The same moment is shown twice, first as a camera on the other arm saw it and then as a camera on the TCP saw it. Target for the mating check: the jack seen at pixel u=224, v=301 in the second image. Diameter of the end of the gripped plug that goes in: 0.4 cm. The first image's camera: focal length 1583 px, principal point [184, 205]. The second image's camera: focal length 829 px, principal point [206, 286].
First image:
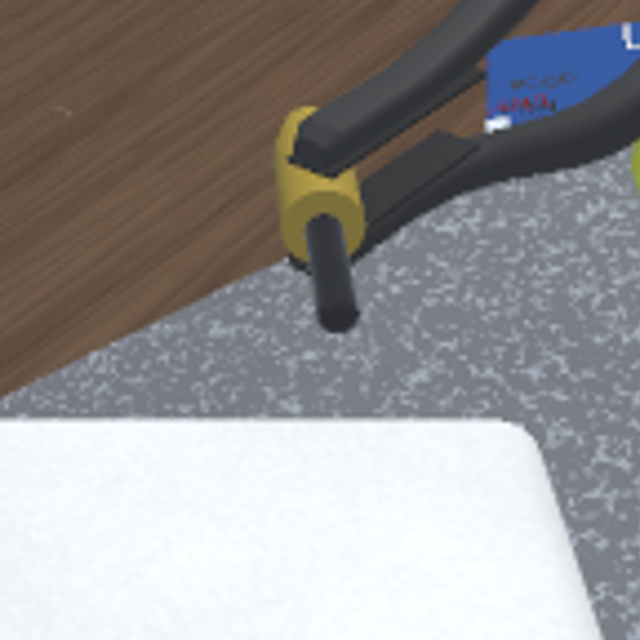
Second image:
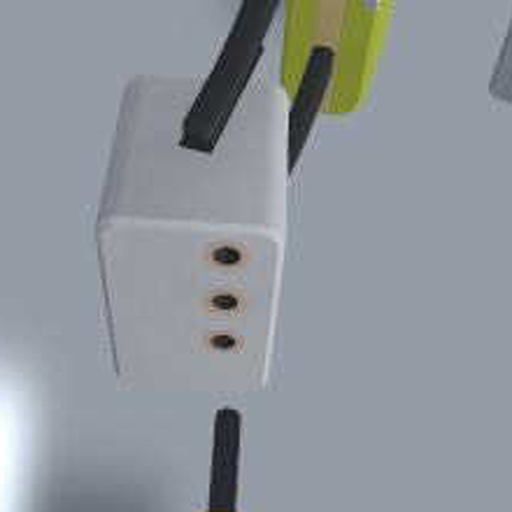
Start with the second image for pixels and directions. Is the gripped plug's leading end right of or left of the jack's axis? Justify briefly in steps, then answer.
Leading end at [228, 412], jack at [224, 301]
Gap along the axis ≈ 25.7 mm
Pushed straight in, it lands at [237, 280]
Its miss has a component of 11.0 px right
Scale that way ≈ 5.72 px/mm
Offset = 11.0 / 5.72 = 1.9 mm
Answer: right
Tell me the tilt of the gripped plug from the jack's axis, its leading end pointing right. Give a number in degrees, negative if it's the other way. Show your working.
Leading end at [228, 412]
10 mm back along its center line: [224, 472]
If it were straight, that would be at [224, 472]
The difference has a component of 0.0 px right
At about 6.87 px/mm, that's 0.0 / 6.87 = 0.0 mm
Its back end leans asin(0.0 / 10) = 0° that way
Answer: 0
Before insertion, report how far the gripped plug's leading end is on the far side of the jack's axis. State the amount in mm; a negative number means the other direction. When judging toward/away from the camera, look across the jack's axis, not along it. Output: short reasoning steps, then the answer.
The second image: leading end at [228, 412], jack at [224, 301]
The first image: leading end at [338, 319], jack at [287, 509]
Let g be the gap along the axis, d the offset away from the second image's camera, and s the offset to the right in the second image
s ≈ 1.9 mm
In the second image it looks 16.8 mm out along the axis: 0.8 g + 0.6 d = 16.8
In the first image it looks 6.4 mm across the axis (right is positive): -1.0 d + 0.09 s = 6.4
Solving: g = 25.7 mm, d = -6.2 mm
Answer: -6.2
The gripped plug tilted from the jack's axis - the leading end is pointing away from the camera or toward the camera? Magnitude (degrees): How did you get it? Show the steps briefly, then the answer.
Leading end at [228, 412]
10 mm back along its center line: [224, 472]
If it were straight, that would be at [224, 472]
The difference has a component of 0.0 px toward the camera
At about 3.0 px/mm, that's 0.0 / 3.0 = 0.0 mm
Its back end leans asin(0.0 / 10) = 0° that way
Answer: 0 degrees
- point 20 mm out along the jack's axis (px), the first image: [274, 370]
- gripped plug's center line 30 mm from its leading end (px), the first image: [315, 176]
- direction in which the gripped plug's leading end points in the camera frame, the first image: [0.00, 0.46, -0.89]
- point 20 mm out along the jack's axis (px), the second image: [217, 399]
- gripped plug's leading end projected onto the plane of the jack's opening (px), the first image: [366, 489]
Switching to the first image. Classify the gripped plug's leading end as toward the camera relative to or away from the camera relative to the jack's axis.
toward
